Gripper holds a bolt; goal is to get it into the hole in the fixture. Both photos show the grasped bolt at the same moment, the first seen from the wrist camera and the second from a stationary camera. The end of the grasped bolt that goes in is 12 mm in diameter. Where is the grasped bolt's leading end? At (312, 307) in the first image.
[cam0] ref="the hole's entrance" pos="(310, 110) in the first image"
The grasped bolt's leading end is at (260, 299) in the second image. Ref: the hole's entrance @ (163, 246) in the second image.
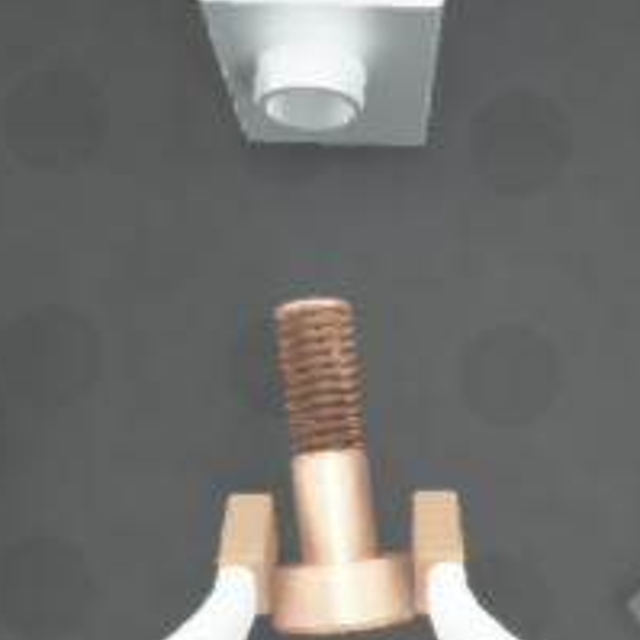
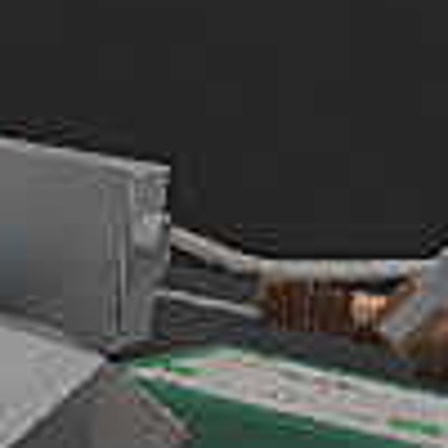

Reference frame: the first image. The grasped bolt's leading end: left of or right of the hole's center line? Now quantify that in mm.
Right, 0.9 mm
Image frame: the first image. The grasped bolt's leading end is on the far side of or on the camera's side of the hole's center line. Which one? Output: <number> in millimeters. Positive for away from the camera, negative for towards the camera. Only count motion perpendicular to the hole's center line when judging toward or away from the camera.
8.2
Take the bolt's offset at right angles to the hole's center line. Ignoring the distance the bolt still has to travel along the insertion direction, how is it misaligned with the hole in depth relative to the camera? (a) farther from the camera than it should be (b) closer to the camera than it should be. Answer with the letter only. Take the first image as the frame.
a
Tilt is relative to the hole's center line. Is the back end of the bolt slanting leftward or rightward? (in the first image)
It slants rightward.
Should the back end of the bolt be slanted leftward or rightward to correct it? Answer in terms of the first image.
It should be slanted leftward.
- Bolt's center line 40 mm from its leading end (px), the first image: (341, 570)
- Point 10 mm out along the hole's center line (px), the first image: (308, 182)
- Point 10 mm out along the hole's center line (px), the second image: (201, 253)
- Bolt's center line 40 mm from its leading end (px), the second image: (426, 329)
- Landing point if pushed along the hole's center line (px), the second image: (159, 280)
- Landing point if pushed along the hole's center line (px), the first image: (315, 135)
